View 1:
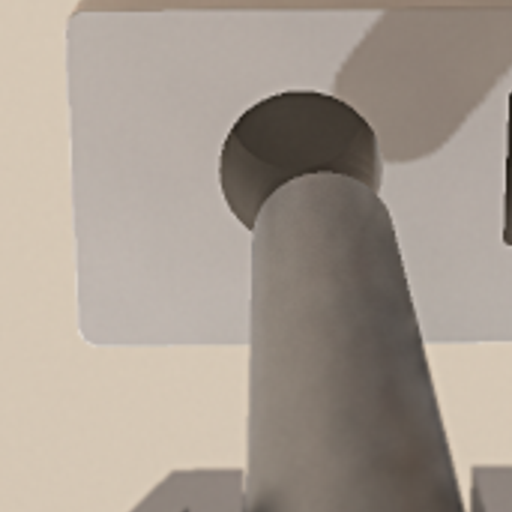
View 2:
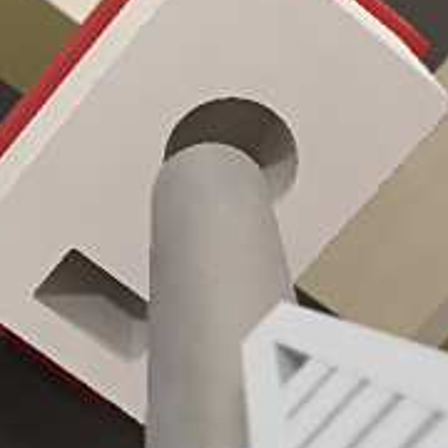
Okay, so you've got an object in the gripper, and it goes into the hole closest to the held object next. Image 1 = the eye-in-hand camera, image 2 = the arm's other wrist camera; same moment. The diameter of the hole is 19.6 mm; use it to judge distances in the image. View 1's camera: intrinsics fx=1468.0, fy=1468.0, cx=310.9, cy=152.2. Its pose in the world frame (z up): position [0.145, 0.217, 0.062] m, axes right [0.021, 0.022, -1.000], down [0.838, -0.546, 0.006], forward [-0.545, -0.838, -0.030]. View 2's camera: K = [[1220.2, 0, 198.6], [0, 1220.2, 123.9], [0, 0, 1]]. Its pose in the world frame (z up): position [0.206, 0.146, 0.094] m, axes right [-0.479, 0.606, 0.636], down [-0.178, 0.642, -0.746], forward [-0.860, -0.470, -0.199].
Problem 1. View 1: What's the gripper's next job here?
Move the object 0.18 cm to the left and 0.32 cm toward the viewer. Then guide it straight in.
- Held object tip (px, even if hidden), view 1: (322, 234)
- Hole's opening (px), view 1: (301, 170)
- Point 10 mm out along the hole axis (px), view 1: (303, 196)
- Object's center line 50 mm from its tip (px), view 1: (346, 449)
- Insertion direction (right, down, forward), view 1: [-0.03, -0.28, 0.96]
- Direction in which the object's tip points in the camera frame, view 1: [-0.03, -0.28, 0.96]
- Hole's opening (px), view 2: (230, 162)
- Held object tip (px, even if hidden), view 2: (209, 194)
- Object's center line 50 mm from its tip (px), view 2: (230, 373)
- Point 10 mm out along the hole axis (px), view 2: (234, 185)
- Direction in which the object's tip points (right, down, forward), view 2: [-0.03, -0.28, 0.96]
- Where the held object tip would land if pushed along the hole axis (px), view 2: (205, 160)
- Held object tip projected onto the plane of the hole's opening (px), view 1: (318, 193)
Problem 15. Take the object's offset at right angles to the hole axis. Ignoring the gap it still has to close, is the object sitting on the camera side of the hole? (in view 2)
Yes
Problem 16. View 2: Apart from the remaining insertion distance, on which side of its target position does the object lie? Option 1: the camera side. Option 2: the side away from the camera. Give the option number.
1
